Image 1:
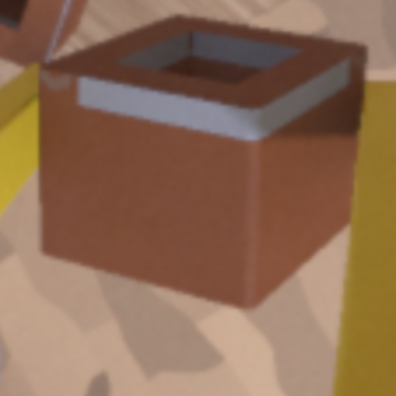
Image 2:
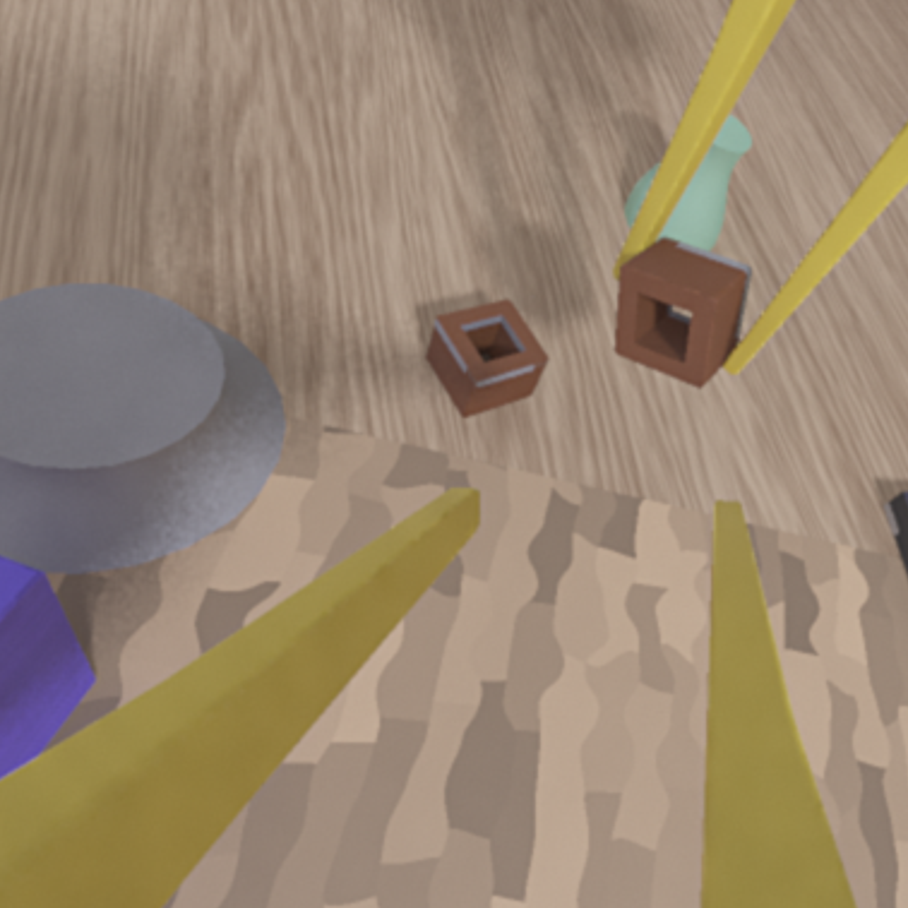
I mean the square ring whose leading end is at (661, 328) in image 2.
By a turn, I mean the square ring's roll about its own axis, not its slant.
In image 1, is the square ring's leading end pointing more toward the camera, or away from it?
Away
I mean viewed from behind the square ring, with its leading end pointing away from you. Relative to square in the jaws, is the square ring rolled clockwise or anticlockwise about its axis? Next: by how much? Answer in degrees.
22 degrees clockwise
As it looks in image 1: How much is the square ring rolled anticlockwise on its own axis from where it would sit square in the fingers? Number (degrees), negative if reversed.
-22
